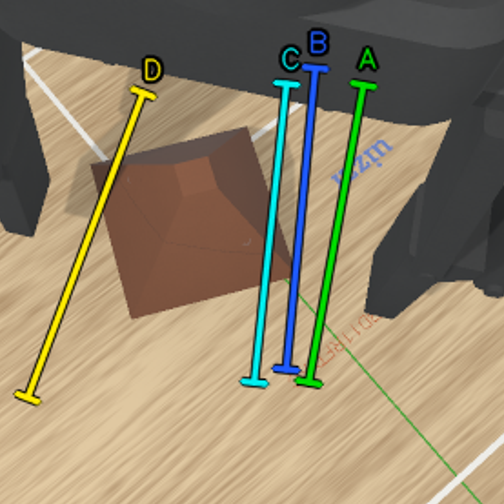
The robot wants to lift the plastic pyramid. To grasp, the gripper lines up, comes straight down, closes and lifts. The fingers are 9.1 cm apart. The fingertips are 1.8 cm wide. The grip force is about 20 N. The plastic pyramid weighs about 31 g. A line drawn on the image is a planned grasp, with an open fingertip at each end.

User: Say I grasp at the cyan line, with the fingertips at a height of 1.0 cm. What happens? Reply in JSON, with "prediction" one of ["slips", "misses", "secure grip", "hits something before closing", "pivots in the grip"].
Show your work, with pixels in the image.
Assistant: Open fingertips: (254, 382) and (286, 83)
Way in: clear.
The fingers overlap it by 1.2 cm from their tips.
They meet a corner or a slope.
That's too steep for friction to hold.
Answer: {"prediction": "slips"}
